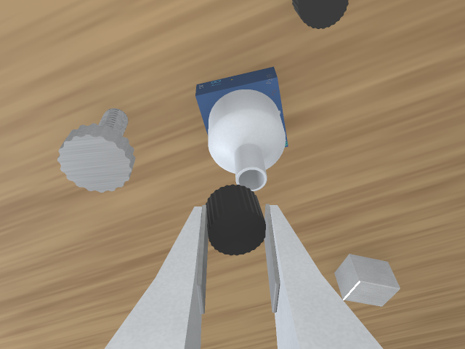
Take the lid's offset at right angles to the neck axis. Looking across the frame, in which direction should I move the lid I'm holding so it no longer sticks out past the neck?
To the right.
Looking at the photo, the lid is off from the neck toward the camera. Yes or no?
No
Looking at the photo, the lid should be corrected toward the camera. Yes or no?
Yes
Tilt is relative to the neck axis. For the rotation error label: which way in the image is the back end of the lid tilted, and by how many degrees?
Right, 6°
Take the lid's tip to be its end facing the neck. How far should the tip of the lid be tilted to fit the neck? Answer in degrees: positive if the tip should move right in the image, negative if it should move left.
+6°
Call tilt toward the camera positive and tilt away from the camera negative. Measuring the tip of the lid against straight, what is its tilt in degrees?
-5°
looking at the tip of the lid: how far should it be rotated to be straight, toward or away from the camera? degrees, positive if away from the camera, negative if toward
-5°
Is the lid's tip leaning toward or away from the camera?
It's leaning away from the camera.
